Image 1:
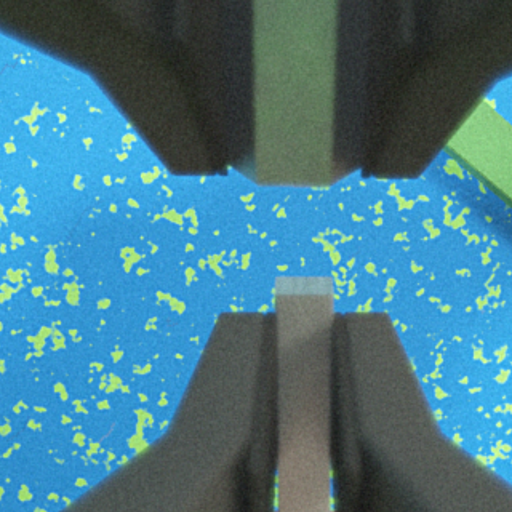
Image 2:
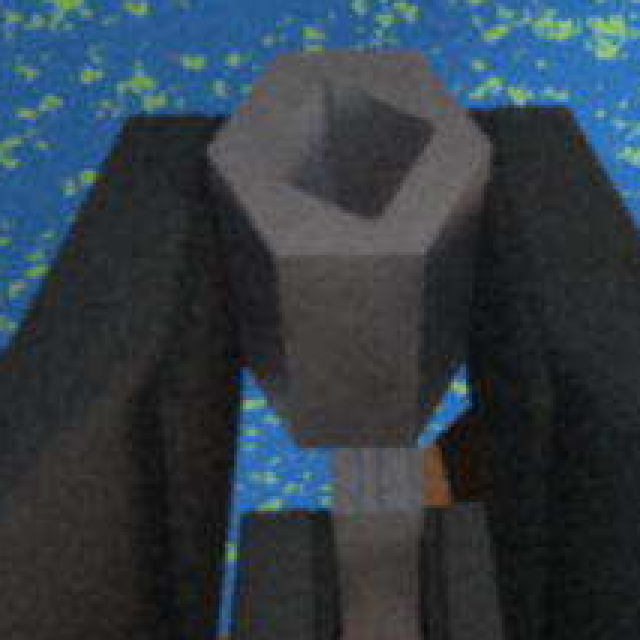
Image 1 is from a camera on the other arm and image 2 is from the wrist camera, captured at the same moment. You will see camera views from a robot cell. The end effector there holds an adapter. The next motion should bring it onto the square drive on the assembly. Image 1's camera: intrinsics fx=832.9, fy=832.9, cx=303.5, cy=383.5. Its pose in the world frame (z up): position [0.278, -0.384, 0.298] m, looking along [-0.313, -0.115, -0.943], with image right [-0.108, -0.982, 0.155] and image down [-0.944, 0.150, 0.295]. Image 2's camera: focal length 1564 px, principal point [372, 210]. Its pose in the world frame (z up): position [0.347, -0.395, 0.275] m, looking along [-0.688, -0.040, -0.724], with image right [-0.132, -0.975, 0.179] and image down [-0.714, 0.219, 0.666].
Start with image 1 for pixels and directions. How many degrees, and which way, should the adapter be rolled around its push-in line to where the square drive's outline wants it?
31° counterclockwise.
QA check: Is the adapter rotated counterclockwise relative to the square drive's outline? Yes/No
No
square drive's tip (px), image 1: [304, 285]
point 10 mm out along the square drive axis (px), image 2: [370, 392]
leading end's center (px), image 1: [294, 167]
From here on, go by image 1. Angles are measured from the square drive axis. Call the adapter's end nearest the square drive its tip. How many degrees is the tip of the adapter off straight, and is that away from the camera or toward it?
8°, away from the camera
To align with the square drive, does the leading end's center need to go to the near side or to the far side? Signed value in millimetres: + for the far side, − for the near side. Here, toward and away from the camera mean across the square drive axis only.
-0.9
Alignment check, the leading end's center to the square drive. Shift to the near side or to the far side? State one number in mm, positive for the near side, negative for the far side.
0.9
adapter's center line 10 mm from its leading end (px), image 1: [295, 67]
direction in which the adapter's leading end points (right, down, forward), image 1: [-0.02, 0.84, 0.54]
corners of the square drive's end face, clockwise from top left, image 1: [276, 276], [331, 276], [333, 294], [274, 294]
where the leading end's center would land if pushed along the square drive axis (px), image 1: [295, 282]
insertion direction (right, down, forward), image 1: [0.00, 0.91, 0.42]
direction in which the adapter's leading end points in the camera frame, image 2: [0.00, 0.53, 0.85]
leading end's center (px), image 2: [354, 358]
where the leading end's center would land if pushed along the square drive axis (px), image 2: [359, 460]
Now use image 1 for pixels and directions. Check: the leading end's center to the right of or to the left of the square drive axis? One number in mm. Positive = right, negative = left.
-1.0
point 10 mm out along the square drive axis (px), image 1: [304, 194]
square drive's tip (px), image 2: [374, 471]
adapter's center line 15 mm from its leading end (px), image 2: [351, 236]
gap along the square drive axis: 12.6 mm
